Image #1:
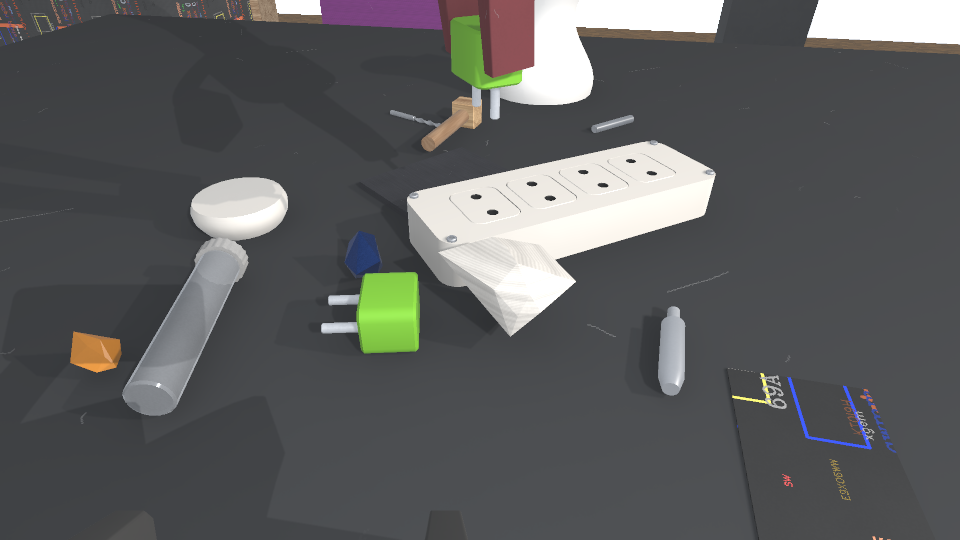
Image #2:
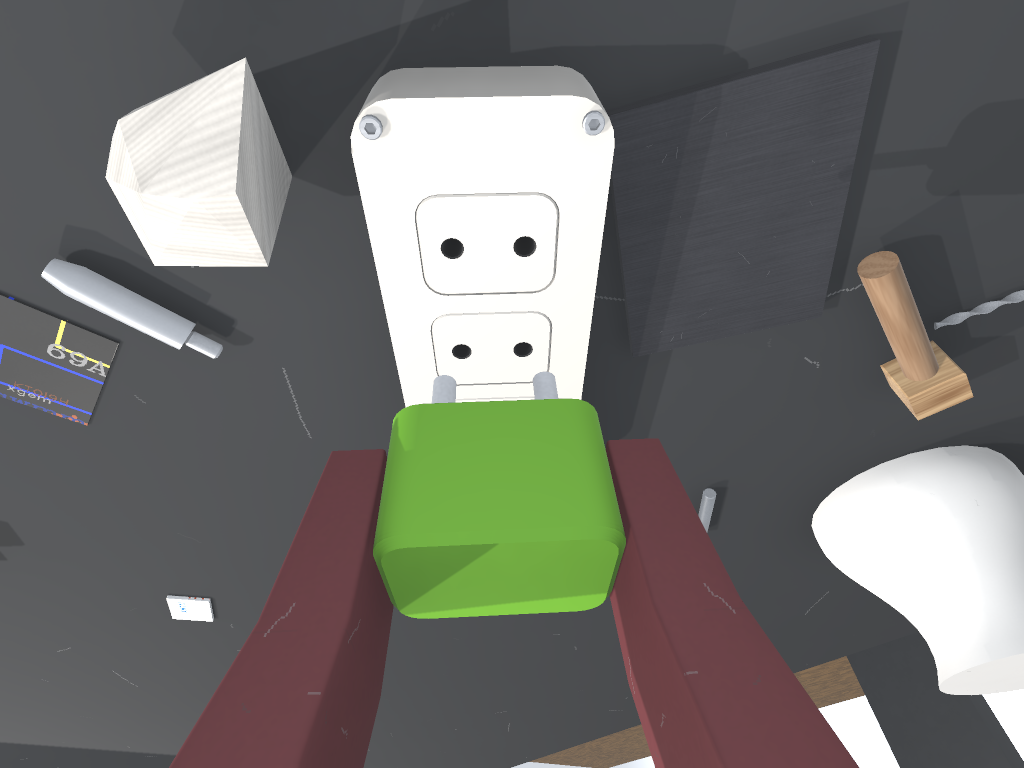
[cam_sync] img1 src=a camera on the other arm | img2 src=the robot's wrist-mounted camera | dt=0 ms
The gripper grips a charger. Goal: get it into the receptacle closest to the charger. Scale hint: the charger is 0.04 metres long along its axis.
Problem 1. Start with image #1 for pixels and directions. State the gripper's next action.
It's lined up and straight, so slide it straight in.
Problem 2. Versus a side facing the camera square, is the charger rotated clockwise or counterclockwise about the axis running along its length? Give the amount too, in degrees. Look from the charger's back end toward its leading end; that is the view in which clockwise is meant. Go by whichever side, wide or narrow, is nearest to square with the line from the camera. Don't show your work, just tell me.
28 degrees counterclockwise
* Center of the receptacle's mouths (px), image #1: (484, 204)
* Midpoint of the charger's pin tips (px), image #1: (485, 111)
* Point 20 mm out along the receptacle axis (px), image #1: (484, 169)
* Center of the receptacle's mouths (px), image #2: (488, 247)
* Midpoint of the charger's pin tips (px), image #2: (494, 379)
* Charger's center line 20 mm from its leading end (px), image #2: (497, 463)
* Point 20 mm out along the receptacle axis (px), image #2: (490, 290)
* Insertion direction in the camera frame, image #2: [-0.05, -0.70, 0.72]
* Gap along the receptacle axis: 50.1 mm
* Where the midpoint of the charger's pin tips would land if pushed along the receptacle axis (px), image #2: (489, 247)
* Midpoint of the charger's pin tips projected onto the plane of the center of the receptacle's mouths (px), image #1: (484, 204)
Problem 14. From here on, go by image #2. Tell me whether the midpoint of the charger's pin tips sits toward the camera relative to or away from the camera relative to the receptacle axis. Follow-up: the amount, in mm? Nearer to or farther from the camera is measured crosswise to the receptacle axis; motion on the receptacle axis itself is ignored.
0.1 mm away
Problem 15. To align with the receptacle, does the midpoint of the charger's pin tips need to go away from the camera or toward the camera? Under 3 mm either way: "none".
none
